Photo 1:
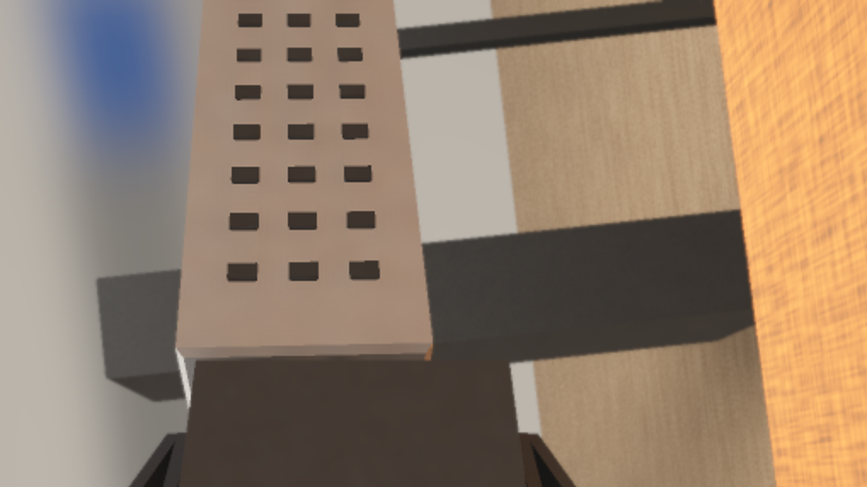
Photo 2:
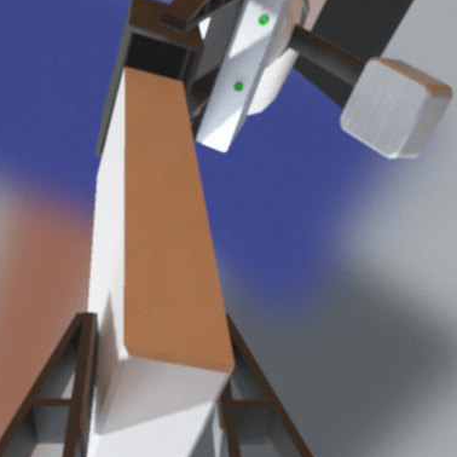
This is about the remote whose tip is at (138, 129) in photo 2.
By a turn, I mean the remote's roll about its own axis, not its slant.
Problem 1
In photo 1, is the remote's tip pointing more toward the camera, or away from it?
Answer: Toward
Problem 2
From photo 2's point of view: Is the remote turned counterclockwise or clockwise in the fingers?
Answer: Clockwise
